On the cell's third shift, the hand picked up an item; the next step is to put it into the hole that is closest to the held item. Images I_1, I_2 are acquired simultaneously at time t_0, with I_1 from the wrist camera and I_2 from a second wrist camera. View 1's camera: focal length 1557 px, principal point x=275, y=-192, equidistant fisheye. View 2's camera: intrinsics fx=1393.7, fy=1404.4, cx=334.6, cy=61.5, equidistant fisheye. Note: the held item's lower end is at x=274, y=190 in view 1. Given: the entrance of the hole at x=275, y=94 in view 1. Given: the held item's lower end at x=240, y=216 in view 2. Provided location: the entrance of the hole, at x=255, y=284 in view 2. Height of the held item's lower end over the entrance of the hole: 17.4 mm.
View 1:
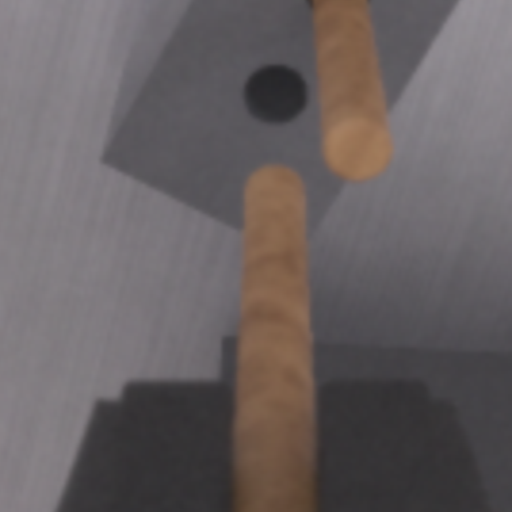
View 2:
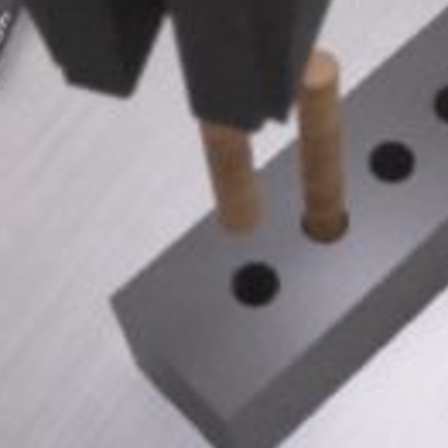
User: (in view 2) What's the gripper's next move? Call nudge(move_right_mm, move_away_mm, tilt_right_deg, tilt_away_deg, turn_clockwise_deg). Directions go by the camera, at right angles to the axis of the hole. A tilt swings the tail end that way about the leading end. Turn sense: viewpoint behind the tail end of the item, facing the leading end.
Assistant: nudge(0.3, 0.3, 0, 0, 0)
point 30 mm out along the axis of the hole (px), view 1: x=275, y=267
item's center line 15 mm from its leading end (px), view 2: x=226, y=140
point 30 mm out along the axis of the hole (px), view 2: x=231, y=150
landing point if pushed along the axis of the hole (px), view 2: x=253, y=287
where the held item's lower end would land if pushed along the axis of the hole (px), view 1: x=274, y=99
